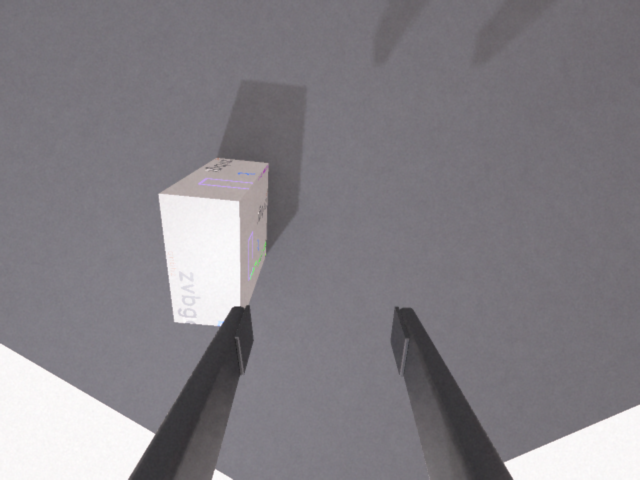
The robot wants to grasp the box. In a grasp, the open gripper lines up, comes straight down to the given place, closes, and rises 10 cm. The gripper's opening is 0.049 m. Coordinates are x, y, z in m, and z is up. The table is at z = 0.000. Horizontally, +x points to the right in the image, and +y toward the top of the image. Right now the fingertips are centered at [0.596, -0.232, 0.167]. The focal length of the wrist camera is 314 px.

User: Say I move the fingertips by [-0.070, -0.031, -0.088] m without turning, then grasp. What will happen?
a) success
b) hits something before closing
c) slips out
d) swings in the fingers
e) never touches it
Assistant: a

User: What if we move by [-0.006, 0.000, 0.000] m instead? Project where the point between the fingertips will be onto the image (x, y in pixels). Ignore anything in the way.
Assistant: [303, 323]

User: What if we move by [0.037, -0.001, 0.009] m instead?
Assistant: [437, 345]
